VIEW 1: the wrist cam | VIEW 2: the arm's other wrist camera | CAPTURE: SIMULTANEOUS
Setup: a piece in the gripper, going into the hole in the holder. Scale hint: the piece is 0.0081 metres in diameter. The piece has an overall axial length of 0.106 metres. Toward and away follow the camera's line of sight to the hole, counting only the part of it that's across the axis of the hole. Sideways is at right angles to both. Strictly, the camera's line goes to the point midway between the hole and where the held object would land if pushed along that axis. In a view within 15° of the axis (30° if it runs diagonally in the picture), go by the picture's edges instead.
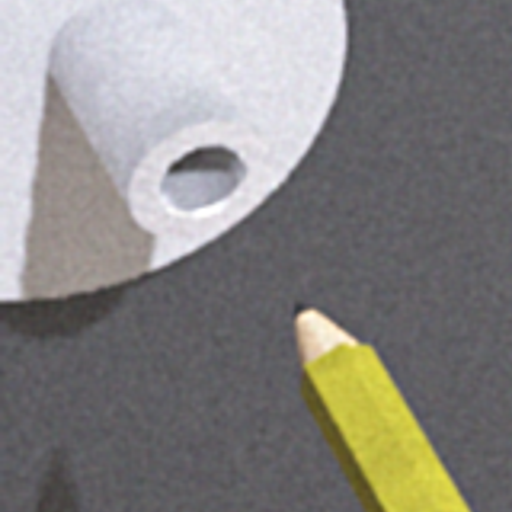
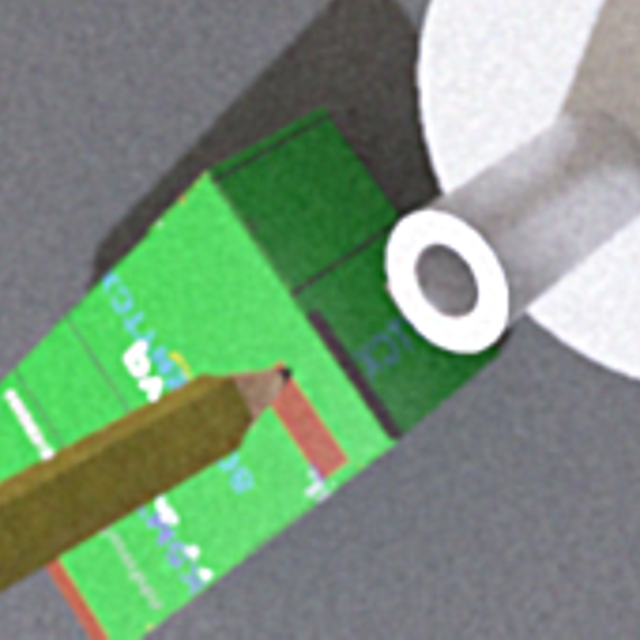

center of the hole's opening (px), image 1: (203, 180)
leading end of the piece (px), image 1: (297, 303)
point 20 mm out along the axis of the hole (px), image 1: (263, 273)
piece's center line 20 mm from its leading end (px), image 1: (370, 431)
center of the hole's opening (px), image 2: (445, 281)
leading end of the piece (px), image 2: (290, 371)
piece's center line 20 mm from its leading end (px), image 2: (155, 448)
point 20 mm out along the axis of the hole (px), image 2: (334, 364)
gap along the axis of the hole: 25.4 mm
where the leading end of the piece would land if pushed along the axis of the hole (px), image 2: (435, 266)
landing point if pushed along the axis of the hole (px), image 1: (218, 184)
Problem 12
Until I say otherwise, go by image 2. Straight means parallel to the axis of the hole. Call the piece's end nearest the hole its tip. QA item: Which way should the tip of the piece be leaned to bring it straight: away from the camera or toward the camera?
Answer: The tip should be leaned 6.1° toward the camera.
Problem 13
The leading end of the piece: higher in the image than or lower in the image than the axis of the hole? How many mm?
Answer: 2.0 mm higher
